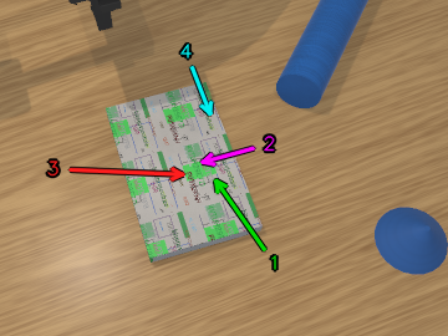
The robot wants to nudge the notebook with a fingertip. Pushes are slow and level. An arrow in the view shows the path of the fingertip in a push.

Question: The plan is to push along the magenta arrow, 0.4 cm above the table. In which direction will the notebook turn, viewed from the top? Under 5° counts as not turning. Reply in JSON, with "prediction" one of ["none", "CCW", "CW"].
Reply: {"prediction": "none"}
